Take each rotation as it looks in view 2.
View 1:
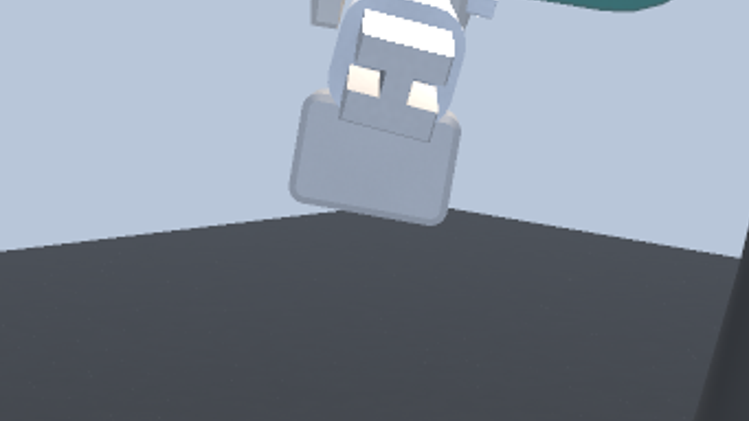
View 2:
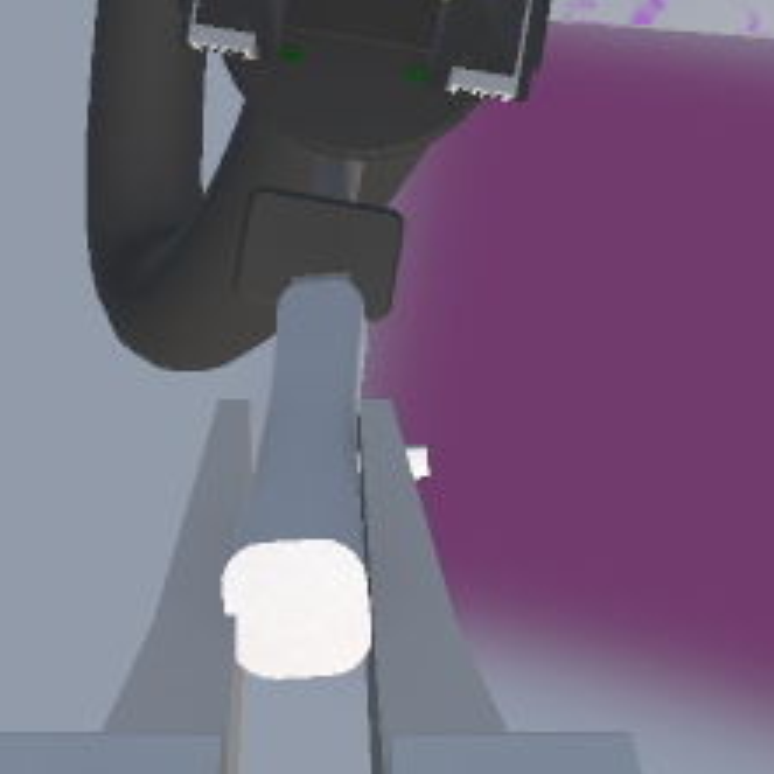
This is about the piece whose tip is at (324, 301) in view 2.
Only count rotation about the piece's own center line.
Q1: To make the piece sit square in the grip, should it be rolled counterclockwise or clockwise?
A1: Clockwise
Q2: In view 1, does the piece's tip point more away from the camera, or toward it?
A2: Toward
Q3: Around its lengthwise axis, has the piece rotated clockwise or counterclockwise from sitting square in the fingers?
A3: Counterclockwise
